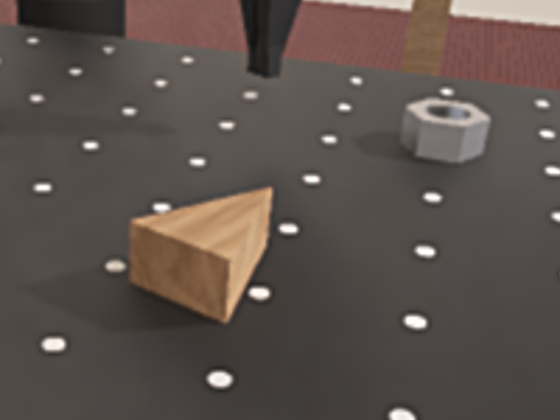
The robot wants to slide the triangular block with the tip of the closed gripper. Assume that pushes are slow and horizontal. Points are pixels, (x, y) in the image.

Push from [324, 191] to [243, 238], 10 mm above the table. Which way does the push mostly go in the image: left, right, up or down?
left

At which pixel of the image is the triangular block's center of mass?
[210, 251]

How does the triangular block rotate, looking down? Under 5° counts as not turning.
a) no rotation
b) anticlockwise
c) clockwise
a
